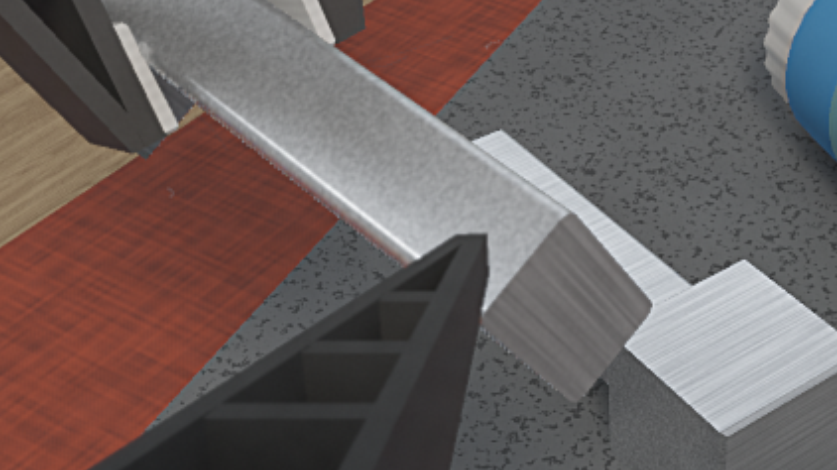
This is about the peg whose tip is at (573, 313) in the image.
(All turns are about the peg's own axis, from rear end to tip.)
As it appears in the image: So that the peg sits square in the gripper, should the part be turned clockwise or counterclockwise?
clockwise
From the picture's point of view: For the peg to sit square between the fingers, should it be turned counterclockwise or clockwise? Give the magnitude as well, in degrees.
clockwise, 27 degrees
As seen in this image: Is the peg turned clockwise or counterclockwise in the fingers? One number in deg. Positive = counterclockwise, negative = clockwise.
27
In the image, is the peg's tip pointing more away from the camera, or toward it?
toward
